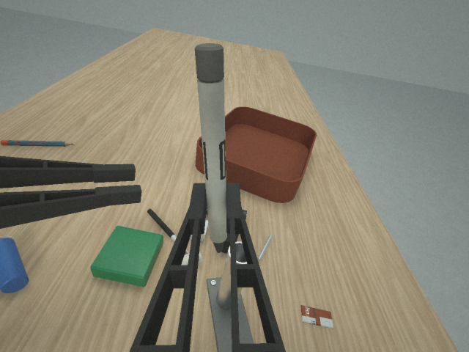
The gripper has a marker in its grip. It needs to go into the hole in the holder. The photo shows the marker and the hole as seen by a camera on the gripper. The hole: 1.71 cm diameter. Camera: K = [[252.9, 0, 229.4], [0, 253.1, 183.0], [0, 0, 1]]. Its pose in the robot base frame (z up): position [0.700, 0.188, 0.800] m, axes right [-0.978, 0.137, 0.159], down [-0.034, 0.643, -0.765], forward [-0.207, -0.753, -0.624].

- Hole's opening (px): [241, 252]
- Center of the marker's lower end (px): [219, 255]
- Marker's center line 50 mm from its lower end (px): [216, 198]
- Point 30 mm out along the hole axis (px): [249, 225]
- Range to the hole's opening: 19.3 cm
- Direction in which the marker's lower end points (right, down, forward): [0.01, 0.80, 0.59]
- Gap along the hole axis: 9.3 mm
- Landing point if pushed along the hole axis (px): [217, 263]
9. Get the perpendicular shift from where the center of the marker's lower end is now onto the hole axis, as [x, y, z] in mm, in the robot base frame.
[-18.7, -8.5, 0.0]
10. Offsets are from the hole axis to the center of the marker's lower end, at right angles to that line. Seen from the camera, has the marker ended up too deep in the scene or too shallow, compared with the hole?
Too shallow
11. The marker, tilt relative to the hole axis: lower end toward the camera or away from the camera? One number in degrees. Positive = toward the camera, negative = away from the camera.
1
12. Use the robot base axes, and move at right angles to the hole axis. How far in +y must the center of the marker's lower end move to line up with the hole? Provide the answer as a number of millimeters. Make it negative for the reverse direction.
-8.5
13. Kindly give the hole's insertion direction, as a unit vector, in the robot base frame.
[0.00, 0.00, -1.00]
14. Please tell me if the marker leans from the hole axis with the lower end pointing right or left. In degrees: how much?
Right, 10 degrees
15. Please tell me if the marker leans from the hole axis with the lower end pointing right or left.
Right
